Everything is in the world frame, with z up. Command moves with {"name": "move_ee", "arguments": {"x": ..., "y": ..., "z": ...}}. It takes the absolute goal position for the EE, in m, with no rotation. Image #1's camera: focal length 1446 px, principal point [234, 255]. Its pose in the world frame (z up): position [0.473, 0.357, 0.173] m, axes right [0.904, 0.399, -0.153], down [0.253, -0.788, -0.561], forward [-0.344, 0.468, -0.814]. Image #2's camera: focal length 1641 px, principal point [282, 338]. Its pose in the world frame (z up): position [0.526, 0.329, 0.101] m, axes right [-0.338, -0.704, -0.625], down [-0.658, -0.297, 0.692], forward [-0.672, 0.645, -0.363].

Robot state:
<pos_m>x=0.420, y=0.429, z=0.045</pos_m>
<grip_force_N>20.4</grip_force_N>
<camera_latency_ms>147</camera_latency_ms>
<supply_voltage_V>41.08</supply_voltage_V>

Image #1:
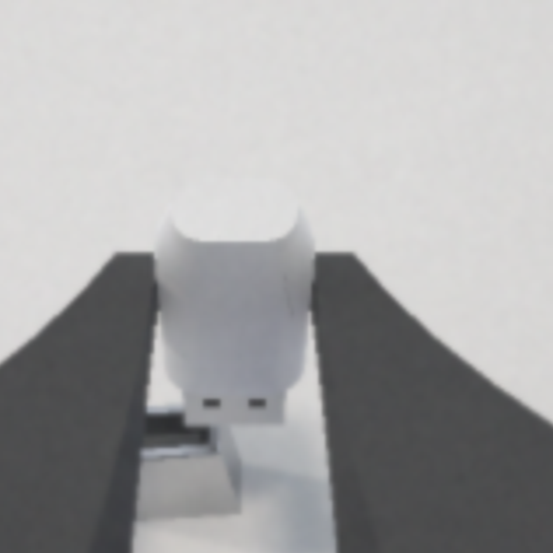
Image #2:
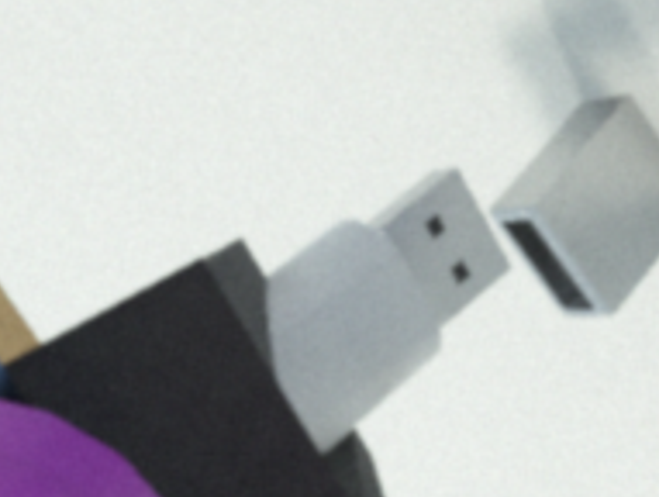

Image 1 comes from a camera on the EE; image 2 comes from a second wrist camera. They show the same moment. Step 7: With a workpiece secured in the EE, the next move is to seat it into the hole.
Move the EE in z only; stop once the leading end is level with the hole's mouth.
{"name": "move_ee", "arguments": {"x": 0.420, "y": 0.429, "z": 0.041}}
